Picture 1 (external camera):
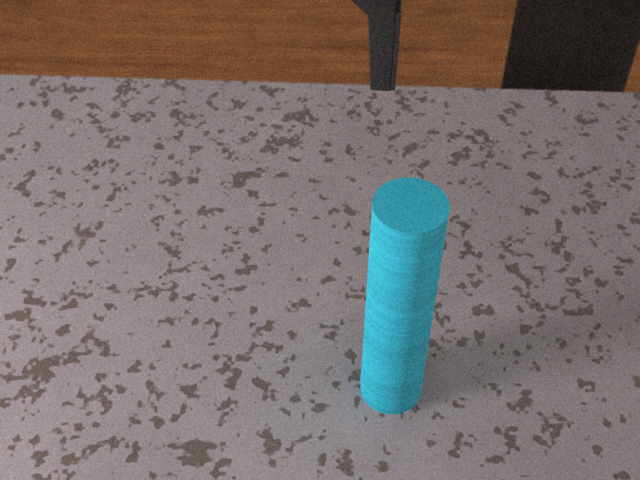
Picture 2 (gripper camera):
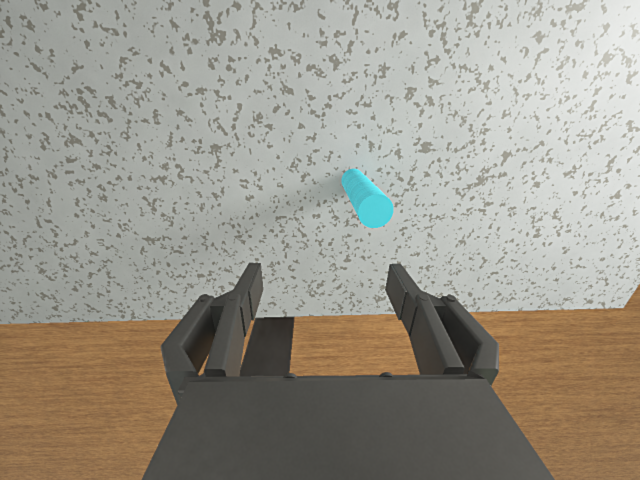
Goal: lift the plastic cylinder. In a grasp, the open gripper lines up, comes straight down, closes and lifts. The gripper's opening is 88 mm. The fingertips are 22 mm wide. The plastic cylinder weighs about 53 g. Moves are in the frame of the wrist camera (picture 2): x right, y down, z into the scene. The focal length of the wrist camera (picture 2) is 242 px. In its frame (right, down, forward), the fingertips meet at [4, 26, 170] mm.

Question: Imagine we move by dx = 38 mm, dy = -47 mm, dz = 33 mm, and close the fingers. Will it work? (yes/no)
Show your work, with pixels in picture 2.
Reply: Open fingertips: [317, 214] and [420, 216]
Their height above the table: 87 mm
Way in: clear.
The fingers overlap it by 25 mm from their tips.
Width at the pads: 25 mm
Once gripped, the pads press on it about 5° from head-on.
Weight: about 53 g
Center of mass: [361, 192], 8 mm horizontally from the middle of where it's gripped
The pads can hold that.
Answer: yes

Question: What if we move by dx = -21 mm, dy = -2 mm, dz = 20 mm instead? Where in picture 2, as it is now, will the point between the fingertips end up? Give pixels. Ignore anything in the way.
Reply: [297, 270]

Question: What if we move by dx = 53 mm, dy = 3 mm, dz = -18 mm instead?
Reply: [410, 285]

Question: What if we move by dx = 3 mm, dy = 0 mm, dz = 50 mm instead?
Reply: [327, 268]

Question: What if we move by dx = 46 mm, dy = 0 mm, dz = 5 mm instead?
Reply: [388, 275]

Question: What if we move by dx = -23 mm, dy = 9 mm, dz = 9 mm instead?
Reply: [293, 287]

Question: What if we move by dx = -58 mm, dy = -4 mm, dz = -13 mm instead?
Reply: [236, 273]

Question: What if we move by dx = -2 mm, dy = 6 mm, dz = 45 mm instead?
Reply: [322, 276]

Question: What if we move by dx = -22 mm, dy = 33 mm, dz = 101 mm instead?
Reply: [303, 292]
